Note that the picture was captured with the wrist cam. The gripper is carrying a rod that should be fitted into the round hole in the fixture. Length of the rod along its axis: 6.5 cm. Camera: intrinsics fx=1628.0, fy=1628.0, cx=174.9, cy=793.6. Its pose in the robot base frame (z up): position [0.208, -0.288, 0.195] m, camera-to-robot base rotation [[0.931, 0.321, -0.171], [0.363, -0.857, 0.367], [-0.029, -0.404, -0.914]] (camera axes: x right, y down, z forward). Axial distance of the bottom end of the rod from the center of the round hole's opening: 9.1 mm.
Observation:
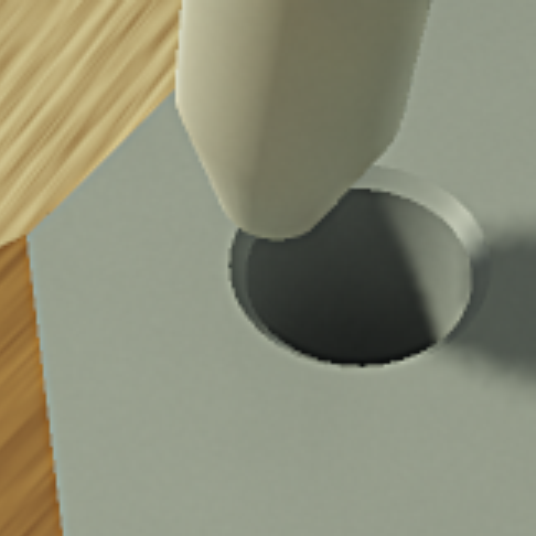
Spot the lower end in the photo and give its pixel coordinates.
[272, 199]

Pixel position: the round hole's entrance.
[359, 263]

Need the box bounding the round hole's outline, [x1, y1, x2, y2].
[246, 177, 473, 354]

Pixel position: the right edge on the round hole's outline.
[474, 269]

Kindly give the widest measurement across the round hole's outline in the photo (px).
228

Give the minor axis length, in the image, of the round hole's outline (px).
177

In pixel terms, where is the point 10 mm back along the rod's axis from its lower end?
[288, 104]

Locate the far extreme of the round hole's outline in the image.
[364, 177]

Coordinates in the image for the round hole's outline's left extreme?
[245, 258]

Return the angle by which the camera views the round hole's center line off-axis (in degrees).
42

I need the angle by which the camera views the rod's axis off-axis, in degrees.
45

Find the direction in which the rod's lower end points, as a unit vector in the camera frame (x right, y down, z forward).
[-0.07, 0.41, 0.91]

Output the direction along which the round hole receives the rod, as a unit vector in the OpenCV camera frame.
[0.03, 0.40, 0.91]

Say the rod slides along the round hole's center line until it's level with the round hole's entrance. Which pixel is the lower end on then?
[269, 274]

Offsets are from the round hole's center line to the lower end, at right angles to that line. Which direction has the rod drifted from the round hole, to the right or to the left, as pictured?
It has drifted to the left.

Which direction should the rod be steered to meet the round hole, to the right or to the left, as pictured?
It should be steered to the right.

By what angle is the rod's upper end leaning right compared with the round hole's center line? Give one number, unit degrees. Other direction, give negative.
+6

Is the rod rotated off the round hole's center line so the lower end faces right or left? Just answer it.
Left

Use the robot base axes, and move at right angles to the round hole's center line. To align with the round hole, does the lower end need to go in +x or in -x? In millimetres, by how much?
7 mm +x

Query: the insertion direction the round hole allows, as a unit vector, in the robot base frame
[0.00, 0.00, -1.00]

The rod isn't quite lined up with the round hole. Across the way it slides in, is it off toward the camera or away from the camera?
toward

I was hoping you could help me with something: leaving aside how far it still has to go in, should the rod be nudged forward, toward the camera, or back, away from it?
back

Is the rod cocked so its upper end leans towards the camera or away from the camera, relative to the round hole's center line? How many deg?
1° away

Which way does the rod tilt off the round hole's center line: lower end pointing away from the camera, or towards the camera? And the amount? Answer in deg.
1° towards

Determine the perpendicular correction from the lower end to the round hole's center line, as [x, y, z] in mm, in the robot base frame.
[7.1, 3.9, 0.0]
